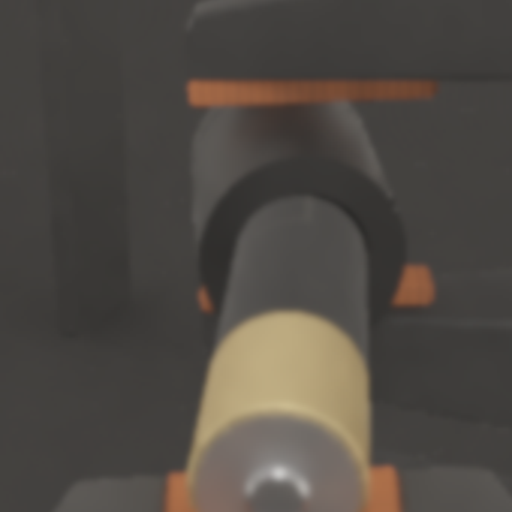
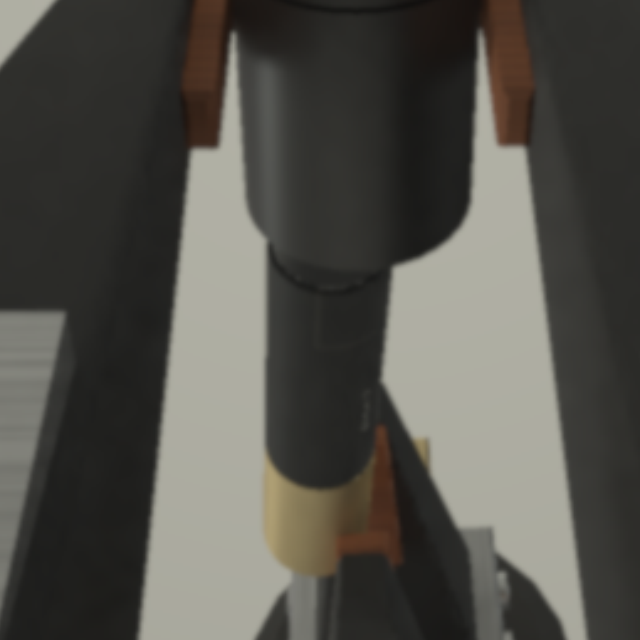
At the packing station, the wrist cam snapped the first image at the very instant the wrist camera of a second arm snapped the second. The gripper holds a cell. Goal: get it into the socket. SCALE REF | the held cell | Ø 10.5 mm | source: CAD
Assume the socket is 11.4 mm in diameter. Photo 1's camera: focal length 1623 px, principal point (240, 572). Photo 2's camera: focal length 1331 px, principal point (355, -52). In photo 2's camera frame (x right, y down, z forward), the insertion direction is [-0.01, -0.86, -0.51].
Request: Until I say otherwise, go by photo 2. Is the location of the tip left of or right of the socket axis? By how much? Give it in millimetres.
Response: Left, 2.2 mm
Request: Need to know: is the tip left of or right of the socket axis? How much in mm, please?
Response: Left, 2.2 mm
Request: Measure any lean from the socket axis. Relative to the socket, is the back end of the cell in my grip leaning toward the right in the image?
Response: No
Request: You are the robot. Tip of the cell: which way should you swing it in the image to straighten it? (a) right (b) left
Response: b
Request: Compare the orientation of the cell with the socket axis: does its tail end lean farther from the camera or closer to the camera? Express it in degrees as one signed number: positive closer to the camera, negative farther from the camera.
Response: -6
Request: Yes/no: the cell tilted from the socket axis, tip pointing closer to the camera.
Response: Yes
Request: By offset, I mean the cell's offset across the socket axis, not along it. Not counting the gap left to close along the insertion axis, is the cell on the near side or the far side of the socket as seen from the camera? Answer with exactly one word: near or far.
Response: far
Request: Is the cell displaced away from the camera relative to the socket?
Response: Yes
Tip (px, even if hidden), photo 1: (300, 258)
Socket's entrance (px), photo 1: (302, 259)
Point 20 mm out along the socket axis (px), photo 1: (325, 353)
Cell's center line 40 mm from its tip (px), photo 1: (280, 462)
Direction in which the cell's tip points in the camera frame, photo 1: [0.06, -0.47, 0.88]
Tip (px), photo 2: (331, 239)
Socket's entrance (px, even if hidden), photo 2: (358, 189)
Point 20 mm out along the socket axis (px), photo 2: (360, 366)
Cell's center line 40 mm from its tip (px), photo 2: (316, 506)
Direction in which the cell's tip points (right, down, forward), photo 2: [0.05, -0.79, -0.61]
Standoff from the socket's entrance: 5.9 mm
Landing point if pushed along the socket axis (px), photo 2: (329, 184)
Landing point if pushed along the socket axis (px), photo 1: (295, 233)
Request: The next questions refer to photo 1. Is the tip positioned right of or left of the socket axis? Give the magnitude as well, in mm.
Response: Left, 0.2 mm
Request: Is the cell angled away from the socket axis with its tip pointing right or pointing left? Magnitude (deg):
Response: Right, 6°
